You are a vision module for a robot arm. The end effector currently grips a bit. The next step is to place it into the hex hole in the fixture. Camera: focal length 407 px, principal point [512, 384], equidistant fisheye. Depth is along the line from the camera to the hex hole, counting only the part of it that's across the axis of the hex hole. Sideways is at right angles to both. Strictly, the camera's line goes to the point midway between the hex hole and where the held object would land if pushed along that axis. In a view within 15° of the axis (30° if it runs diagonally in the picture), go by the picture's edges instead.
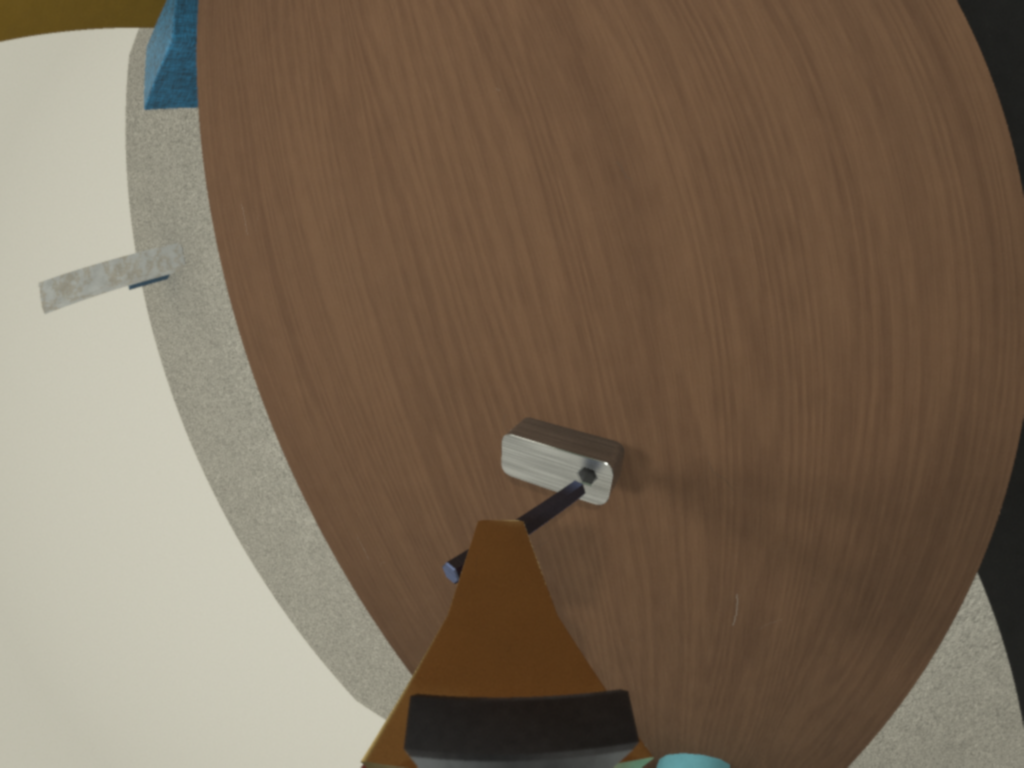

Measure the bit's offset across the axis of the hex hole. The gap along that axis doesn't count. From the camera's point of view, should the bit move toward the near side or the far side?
Toward the near side.
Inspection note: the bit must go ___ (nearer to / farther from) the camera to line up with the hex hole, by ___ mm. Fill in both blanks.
Nearer to, 1 mm
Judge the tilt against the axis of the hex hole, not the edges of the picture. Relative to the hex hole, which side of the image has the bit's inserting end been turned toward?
Right
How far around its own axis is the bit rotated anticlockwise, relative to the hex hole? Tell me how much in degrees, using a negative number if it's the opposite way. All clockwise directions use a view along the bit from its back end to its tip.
0
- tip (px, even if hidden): [578, 488]
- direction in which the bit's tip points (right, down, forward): [0.67, -0.21, 0.71]
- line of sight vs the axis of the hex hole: 38°
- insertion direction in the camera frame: [0.48, -0.34, 0.81]
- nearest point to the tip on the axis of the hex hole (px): [580, 487]
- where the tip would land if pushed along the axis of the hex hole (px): [585, 477]
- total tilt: 14°
